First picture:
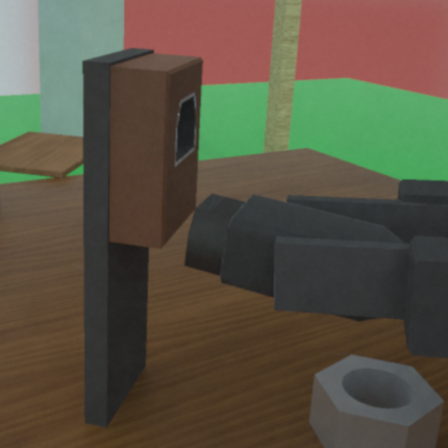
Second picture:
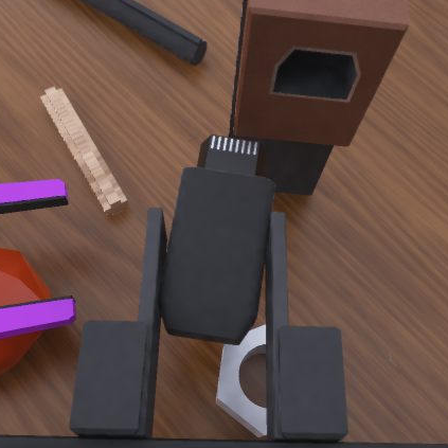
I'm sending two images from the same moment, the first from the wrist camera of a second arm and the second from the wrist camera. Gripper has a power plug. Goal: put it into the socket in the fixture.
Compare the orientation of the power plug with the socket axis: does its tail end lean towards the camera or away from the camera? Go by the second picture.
away
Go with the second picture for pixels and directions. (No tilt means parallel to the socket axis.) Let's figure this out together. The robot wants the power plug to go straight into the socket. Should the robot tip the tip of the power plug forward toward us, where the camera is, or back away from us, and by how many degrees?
Back away from us, 5 degrees.
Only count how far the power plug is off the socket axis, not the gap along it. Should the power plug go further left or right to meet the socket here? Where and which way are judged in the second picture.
right
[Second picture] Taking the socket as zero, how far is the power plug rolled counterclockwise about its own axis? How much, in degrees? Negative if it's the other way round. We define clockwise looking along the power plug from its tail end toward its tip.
2
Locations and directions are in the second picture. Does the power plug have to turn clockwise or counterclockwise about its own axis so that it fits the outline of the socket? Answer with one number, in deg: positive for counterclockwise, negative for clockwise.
-2
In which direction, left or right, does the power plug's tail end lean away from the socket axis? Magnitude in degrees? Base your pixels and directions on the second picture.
5° left
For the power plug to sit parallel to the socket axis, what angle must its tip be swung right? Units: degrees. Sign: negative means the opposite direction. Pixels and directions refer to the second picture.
-5
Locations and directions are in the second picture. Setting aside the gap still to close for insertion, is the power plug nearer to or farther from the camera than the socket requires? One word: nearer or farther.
farther
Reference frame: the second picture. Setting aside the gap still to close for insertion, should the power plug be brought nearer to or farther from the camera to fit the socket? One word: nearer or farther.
nearer
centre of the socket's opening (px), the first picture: (186, 127)
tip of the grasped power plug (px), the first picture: (199, 226)
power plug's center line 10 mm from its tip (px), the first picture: (235, 236)
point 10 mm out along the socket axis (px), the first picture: (221, 130)
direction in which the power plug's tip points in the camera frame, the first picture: [-0.94, -0.24, 0.25]
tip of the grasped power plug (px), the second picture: (234, 150)
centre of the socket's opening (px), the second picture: (316, 75)
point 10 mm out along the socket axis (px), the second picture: (315, 109)
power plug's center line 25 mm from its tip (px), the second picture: (220, 237)
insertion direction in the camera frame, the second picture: [0.07, -0.93, 0.36]
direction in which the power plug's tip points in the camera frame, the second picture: [0.15, -0.95, 0.27]
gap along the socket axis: 9 mm
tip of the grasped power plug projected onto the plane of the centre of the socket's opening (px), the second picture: (236, 121)
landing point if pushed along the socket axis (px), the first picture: (165, 222)
